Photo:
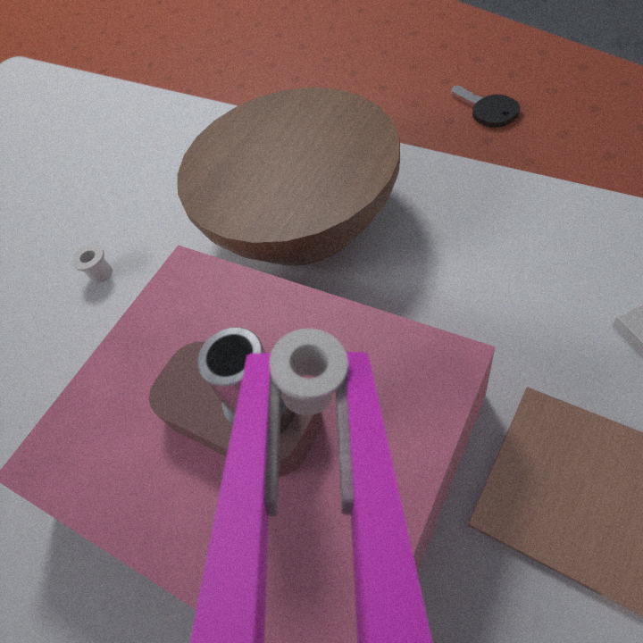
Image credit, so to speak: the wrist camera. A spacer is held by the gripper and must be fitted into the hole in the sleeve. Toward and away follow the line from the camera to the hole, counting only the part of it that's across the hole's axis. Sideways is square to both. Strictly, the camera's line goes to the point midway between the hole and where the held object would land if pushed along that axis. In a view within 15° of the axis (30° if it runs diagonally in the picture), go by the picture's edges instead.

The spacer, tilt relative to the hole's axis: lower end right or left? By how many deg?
Left, 11°
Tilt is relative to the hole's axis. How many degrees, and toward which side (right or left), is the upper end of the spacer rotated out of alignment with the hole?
11° to the right
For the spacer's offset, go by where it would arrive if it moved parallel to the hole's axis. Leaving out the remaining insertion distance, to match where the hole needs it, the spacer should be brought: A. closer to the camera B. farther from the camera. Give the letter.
B
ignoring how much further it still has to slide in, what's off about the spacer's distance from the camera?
it's too close
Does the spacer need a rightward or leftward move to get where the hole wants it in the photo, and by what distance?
Leftward, 14.0 mm
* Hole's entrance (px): (229, 354)
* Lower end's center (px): (307, 391)
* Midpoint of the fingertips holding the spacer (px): (307, 359)
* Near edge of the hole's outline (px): (238, 373)
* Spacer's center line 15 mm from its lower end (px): (308, 363)
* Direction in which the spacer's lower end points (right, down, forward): [-0.04, 0.55, 0.83]
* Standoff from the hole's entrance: 4.3 mm
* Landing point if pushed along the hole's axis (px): (310, 398)
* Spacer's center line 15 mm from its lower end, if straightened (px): (295, 363)
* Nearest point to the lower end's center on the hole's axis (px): (224, 347)
